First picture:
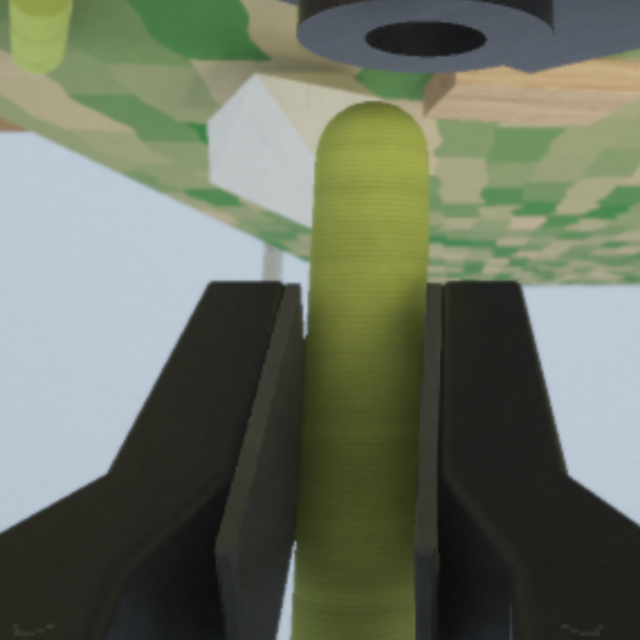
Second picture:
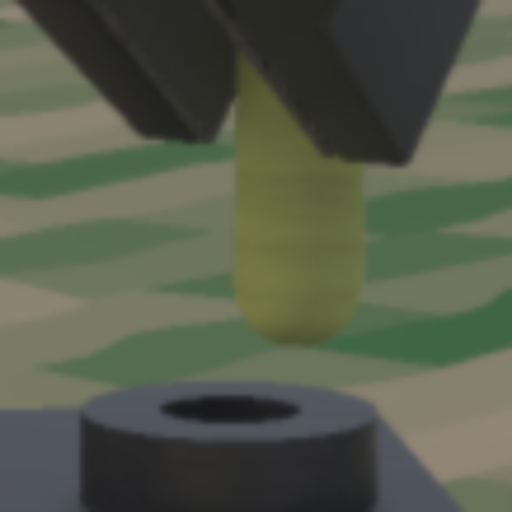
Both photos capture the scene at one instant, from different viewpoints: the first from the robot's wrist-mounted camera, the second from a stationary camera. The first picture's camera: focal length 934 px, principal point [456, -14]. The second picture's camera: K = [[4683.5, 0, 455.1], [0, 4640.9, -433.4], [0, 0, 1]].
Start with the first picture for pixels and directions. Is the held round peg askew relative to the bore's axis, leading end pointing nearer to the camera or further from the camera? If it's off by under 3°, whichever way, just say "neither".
neither

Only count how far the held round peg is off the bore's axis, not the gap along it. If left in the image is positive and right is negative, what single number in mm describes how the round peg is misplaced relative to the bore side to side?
+5 mm

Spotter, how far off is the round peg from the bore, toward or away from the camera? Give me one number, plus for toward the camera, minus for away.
-3 mm
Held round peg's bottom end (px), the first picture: [374, 103]
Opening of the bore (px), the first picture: [425, 40]
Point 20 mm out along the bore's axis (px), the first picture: [423, 239]
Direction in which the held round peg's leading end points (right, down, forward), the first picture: [0.00, -0.94, 0.35]
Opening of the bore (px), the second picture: [229, 409]
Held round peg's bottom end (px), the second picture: [296, 345]
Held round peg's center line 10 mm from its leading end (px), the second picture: [298, 233]
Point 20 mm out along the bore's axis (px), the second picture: [234, 187]
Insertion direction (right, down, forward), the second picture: [-0.02, 1.00, 0.02]
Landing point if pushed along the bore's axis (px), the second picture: [295, 412]
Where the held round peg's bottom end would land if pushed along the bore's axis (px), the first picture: [376, 46]
